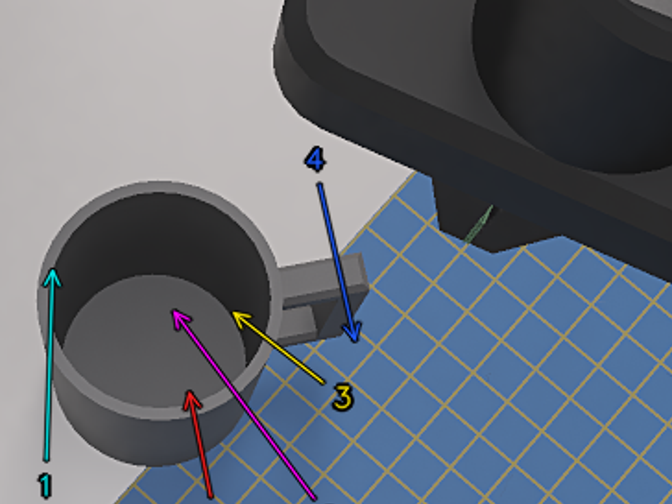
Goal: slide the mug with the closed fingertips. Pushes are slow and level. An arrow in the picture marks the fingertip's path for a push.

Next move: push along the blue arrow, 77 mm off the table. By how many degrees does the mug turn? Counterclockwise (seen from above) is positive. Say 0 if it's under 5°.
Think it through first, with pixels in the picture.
The push goes from [319, 184] to [354, 339].
In the picture, it goes mostly down.
The center of mass is at [175, 336]. Projected to the push's height, it's at [179, 310].
The push's line passes right of the center of mass.
Pushing down, right of the center of mass, turns it clockwise.
Answer: -30
